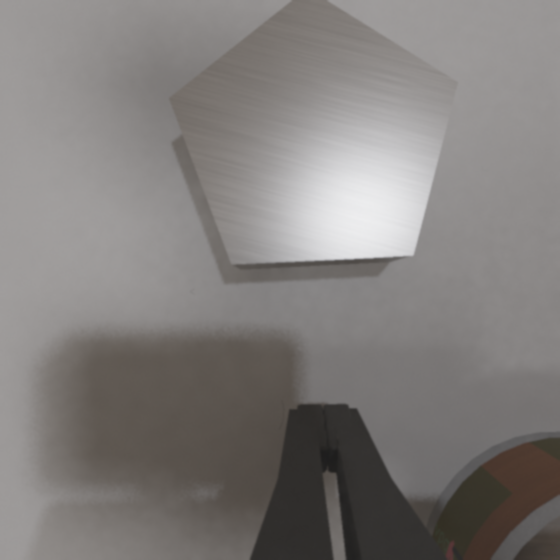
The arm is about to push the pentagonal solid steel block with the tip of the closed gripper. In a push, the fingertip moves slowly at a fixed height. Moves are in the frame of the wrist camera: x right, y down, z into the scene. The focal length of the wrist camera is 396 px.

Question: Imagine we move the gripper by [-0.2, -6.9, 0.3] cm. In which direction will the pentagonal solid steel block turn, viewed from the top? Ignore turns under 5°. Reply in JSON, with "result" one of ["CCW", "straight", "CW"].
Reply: {"result": "straight"}

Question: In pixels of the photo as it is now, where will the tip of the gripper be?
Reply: [315, 168]

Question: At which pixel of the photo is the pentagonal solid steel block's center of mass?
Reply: [312, 151]

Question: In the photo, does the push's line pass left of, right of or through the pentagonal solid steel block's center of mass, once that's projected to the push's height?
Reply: Through it
